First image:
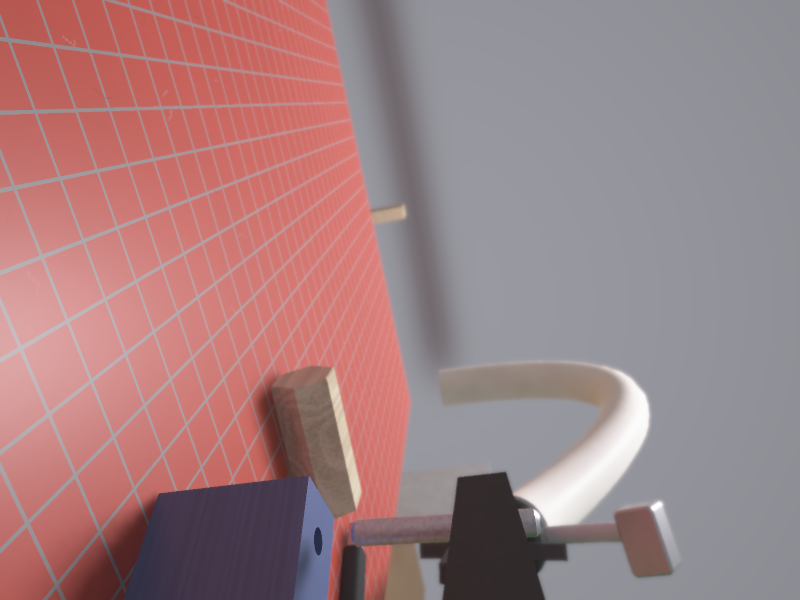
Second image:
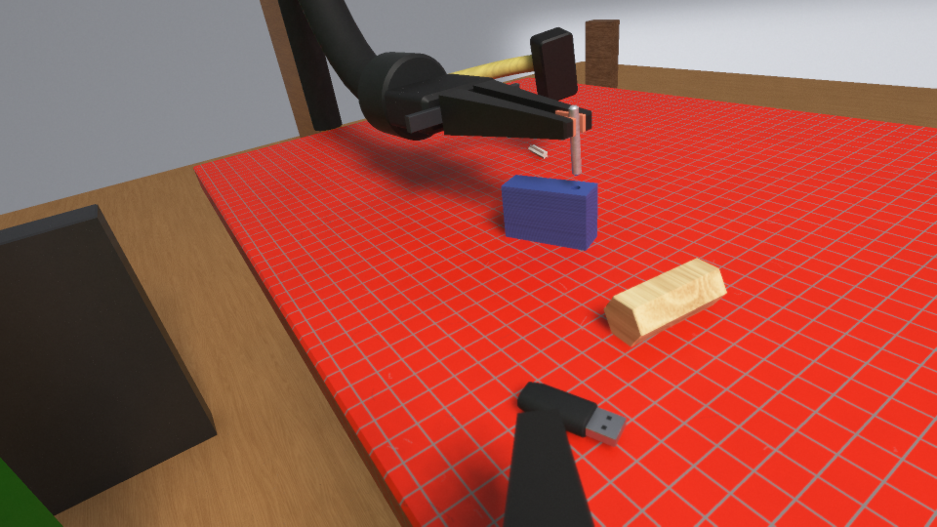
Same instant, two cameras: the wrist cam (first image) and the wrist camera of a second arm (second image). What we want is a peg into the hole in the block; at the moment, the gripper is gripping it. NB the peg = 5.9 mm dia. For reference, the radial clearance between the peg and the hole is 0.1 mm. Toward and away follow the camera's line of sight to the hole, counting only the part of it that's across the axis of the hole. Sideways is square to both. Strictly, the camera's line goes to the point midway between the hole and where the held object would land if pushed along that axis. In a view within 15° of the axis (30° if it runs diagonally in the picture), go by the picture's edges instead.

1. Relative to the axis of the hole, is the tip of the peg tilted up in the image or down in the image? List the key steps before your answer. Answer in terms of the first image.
Tip at (352, 533)
30 mm back along its center line: (484, 525)
If it were straight, that would be at (483, 519)
The difference has a component of 5.7 px down in the image
At about 4.84 px/mm, that's 5.7 / 4.84 = 1.2 mm
Its tail end leans asin(1.2 / 30) = 2° that way, so its tip points up in the image
Answer: up
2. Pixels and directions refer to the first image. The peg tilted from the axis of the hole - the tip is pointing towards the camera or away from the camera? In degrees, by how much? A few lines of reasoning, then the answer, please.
If it were straight, the peg would be seen about 75° from end-on
It's seen about 77° from end-on
Its tail end leans 77 - 75 = 2° away from the camera, so its tip points towards the camera
Answer: 2 degrees towards
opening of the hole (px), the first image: (318, 541)
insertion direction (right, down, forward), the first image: [-0.98, 0.16, 0.14]
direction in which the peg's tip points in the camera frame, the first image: [-0.99, 0.10, 0.11]
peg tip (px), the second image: (576, 174)
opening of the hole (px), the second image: (575, 187)
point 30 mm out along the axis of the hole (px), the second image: (574, 140)
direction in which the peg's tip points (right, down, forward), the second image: [0.16, 0.83, 0.53]
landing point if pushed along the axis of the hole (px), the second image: (576, 187)
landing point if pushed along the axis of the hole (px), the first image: (317, 536)
